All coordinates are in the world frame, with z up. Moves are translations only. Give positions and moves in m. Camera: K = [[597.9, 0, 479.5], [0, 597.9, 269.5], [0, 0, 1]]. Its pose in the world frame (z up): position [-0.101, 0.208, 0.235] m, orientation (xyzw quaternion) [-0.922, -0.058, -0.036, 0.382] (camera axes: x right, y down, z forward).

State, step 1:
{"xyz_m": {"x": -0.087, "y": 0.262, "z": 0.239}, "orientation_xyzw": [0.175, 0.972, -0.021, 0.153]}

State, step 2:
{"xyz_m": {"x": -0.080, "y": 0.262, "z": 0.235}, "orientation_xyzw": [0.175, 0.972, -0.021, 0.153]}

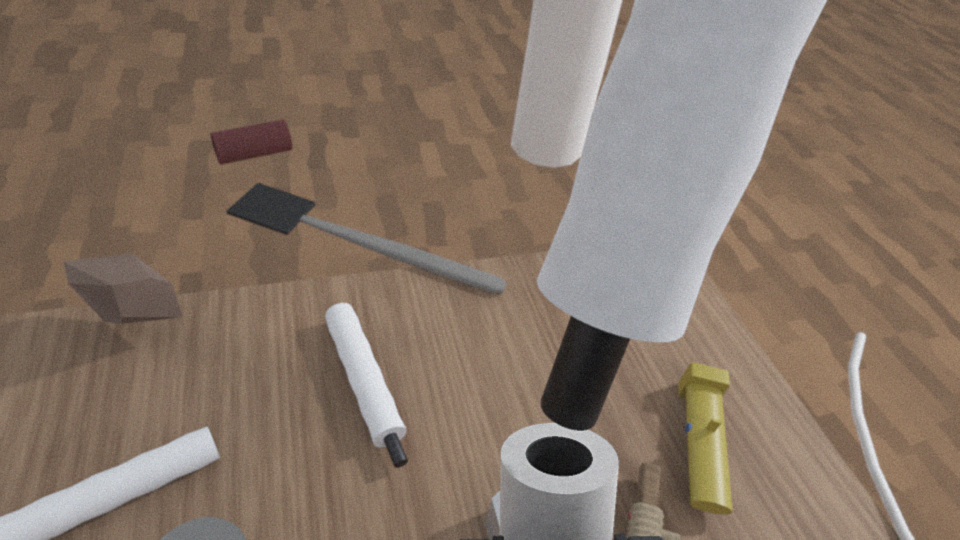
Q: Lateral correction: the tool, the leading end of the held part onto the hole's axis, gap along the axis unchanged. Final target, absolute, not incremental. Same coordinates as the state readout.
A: {"x": -0.080, "y": 0.263, "z": 0.234}
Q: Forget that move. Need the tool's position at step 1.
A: {"x": -0.087, "y": 0.262, "z": 0.239}
